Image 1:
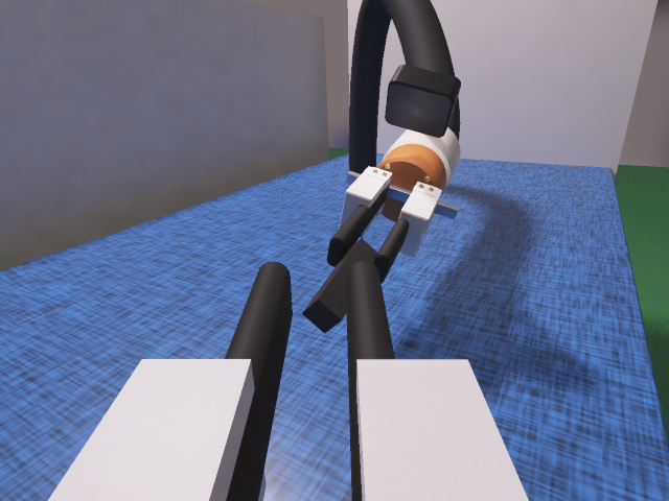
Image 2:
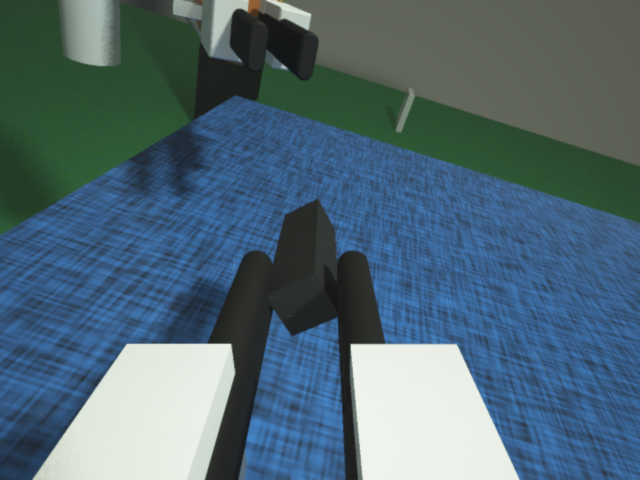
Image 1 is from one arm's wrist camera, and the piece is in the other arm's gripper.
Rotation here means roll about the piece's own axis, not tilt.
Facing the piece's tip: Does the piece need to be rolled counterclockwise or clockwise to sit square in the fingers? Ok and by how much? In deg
27° counterclockwise

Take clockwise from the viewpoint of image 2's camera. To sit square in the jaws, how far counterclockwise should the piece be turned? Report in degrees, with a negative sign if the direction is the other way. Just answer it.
-27

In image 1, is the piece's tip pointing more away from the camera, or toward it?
toward
